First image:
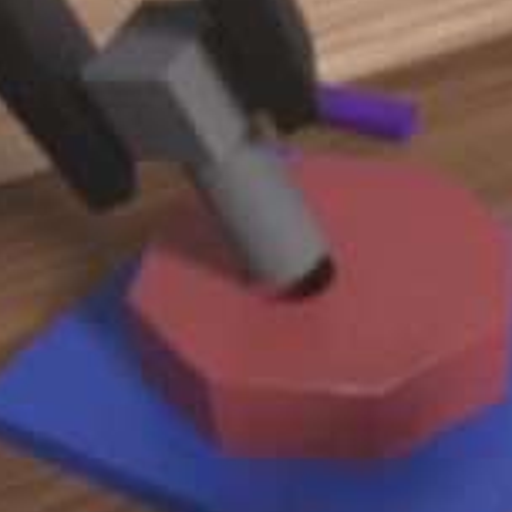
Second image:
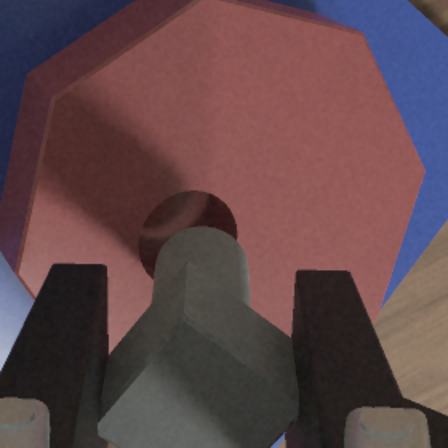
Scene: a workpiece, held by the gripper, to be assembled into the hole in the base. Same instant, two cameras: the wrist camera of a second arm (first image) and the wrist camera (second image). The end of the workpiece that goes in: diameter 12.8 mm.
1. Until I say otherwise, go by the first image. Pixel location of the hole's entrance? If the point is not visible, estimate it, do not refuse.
[287, 273]
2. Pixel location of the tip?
[286, 255]
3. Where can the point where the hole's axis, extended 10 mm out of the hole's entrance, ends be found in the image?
[282, 220]
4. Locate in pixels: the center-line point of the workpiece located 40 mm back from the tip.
[159, 44]
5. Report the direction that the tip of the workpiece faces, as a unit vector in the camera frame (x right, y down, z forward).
[0.37, 0.68, 0.63]
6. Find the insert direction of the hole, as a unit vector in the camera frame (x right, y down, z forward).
[0.02, 0.78, 0.63]
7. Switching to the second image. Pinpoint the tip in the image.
[202, 270]
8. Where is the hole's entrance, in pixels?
[188, 241]
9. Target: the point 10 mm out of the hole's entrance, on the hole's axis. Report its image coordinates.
[214, 266]
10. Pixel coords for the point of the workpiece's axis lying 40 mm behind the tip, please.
[198, 411]
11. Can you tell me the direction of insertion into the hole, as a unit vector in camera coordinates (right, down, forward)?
[-0.36, -0.44, 0.83]
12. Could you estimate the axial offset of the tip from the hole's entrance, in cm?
0.53 cm
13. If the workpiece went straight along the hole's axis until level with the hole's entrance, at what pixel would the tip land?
[188, 257]
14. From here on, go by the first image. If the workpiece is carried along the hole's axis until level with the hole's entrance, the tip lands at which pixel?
[289, 283]
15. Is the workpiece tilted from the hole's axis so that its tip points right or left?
right
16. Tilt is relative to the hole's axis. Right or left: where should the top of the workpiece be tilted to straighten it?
right
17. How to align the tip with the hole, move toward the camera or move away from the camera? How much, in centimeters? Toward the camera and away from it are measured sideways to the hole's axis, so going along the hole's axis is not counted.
away, 0.24 cm
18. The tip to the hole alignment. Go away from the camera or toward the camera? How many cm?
away, 0.24 cm
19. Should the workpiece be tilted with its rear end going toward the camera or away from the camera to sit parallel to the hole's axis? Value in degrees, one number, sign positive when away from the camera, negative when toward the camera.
1
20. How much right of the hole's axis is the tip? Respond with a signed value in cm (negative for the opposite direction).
0.01
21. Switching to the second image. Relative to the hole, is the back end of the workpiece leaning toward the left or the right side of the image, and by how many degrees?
Toward the left side, 21 degrees
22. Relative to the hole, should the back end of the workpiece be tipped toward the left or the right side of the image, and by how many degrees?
Toward the right side, 21 degrees
